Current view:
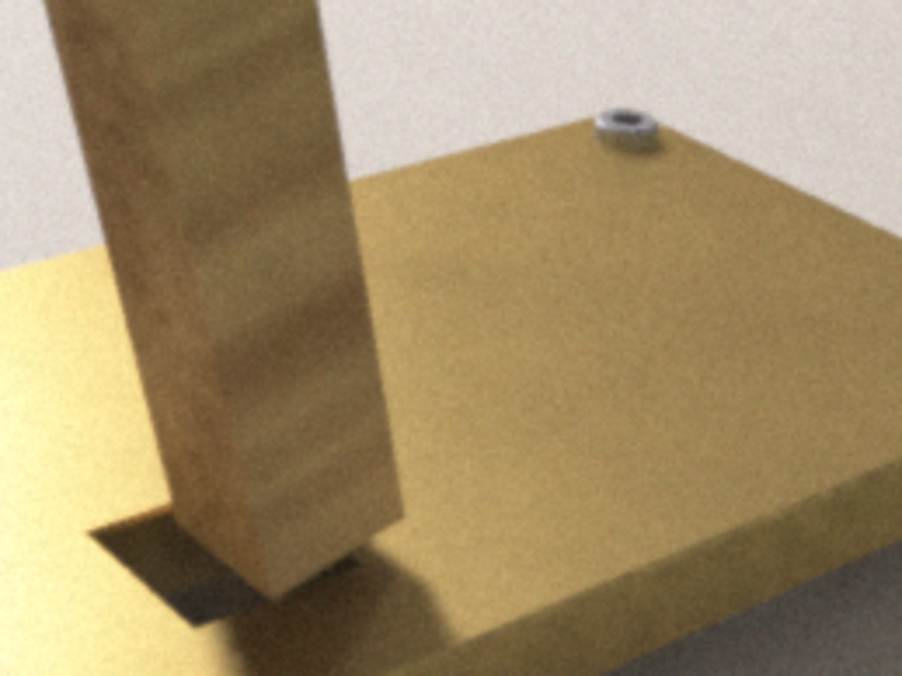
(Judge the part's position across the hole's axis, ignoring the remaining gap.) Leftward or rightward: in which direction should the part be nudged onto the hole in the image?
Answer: Leftward
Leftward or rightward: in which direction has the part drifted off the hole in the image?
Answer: Rightward
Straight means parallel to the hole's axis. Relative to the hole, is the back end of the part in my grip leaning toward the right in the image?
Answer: No
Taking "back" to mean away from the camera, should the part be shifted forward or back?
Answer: forward
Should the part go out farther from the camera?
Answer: No
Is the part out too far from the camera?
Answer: Yes
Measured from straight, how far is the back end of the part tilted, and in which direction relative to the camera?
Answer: 8°, toward the camera
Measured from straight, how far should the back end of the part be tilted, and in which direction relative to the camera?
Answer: 8°, away from the camera
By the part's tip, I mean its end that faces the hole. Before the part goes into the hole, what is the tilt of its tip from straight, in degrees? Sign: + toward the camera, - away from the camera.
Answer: -8°
